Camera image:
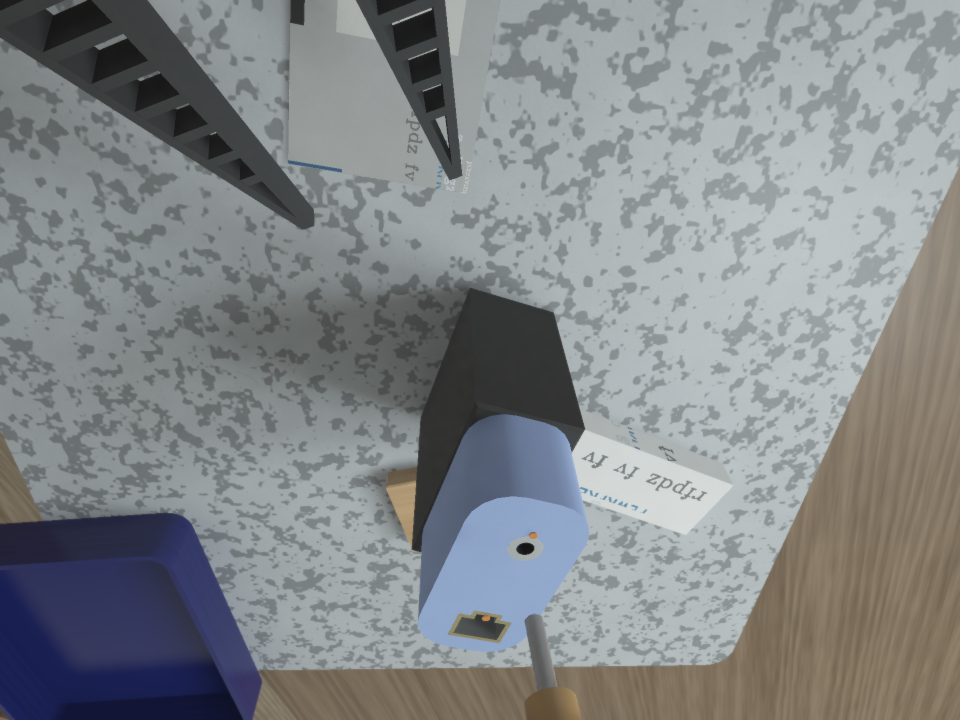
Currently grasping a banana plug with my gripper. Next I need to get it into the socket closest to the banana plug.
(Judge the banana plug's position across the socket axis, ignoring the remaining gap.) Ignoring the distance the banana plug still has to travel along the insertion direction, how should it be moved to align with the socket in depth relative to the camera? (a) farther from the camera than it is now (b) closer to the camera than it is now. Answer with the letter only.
b

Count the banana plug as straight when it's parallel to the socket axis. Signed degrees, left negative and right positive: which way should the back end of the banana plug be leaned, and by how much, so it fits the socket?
-4°

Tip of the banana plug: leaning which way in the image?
Left

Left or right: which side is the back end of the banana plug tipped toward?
Right
